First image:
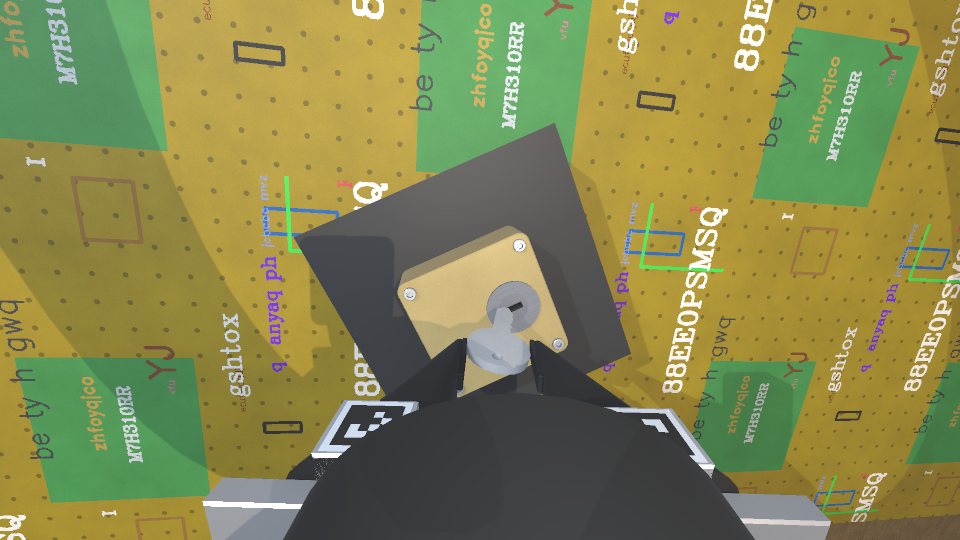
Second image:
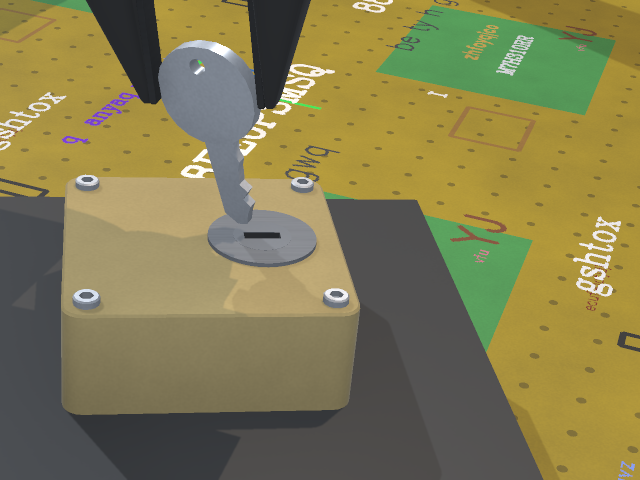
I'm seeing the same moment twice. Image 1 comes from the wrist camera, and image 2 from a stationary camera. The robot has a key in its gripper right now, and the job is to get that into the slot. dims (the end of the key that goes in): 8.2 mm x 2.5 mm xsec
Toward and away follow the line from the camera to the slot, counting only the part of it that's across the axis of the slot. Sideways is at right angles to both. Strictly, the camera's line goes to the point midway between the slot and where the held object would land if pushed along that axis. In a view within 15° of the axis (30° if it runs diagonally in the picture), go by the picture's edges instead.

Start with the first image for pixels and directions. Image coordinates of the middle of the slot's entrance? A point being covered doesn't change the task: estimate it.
(513, 307)
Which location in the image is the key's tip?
(505, 310)
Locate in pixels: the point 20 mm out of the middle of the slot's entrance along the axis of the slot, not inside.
(524, 323)
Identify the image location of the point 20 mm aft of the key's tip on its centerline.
(501, 330)
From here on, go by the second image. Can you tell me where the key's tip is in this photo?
(245, 221)
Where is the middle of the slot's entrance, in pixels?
(262, 235)
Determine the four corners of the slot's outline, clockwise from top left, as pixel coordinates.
(243, 232), (279, 232), (281, 238), (244, 238)
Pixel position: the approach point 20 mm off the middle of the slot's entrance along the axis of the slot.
(268, 161)
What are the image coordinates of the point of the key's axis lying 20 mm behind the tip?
(224, 148)
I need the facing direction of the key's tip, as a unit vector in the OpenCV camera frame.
[0.21, 0.84, 0.50]
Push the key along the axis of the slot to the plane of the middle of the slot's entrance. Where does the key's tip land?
(244, 231)
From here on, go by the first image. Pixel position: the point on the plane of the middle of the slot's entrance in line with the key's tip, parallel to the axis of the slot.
(504, 307)
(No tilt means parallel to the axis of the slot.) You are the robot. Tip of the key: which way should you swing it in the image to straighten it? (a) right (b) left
b
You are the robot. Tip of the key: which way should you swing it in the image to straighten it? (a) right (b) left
b
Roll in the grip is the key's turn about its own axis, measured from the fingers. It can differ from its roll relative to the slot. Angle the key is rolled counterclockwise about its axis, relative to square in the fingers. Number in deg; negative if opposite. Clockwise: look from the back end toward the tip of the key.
-10.5
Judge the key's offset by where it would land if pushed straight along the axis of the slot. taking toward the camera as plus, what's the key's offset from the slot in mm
+2.5 mm
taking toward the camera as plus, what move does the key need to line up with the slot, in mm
-2.5 mm
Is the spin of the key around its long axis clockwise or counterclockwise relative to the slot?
Clockwise
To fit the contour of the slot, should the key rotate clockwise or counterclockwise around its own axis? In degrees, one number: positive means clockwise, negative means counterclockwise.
-34.3
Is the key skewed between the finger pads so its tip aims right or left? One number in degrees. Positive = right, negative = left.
7.3
